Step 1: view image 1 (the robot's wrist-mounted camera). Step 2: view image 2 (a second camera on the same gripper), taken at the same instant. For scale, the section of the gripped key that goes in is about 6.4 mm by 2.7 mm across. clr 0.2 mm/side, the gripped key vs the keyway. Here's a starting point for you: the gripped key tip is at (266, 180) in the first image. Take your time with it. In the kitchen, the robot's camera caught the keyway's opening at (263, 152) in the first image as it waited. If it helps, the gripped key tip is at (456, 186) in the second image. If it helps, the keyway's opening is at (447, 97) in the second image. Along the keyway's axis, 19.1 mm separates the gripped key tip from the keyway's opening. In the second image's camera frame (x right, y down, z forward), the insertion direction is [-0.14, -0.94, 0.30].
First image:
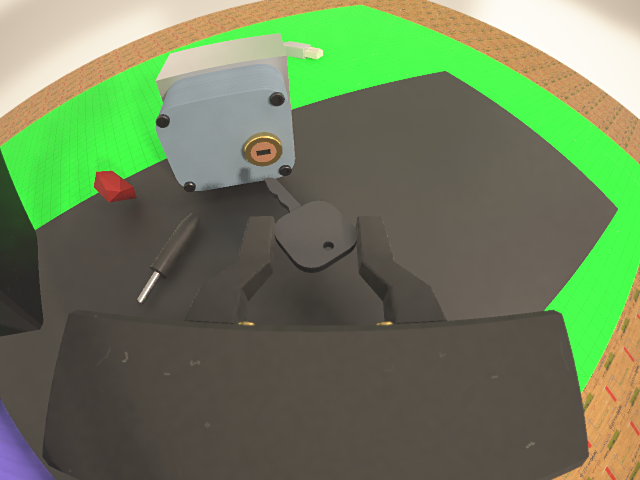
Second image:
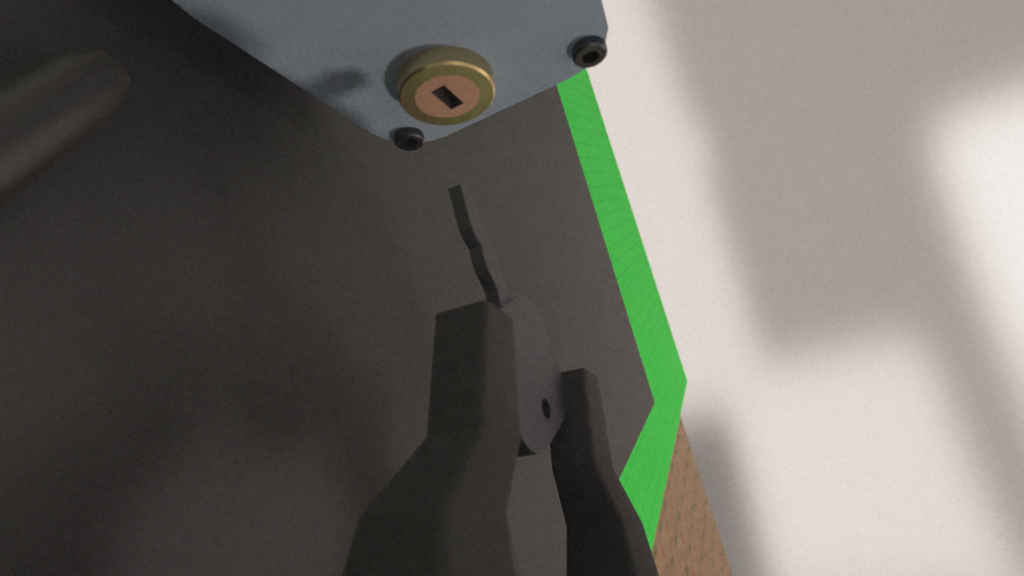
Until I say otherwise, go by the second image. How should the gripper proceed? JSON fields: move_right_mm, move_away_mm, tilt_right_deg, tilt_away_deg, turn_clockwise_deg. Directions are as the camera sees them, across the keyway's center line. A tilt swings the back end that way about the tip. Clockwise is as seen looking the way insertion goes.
{"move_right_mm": 0.5, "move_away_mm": -0.3, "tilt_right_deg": -13, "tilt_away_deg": -23, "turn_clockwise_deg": -1}
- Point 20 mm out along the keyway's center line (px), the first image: (266, 180)
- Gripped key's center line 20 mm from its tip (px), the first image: (291, 207)
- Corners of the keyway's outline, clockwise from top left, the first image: (256, 151), (270, 148), (270, 153), (257, 155)
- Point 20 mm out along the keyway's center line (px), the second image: (459, 189)
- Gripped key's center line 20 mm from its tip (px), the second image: (493, 289)
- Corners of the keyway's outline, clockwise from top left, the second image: (430, 91), (443, 84), (464, 103), (451, 109)
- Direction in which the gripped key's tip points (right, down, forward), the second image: [-0.34, -0.94, -0.10]
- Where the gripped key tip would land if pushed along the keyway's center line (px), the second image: (445, 98)
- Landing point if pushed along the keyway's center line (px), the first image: (263, 153)
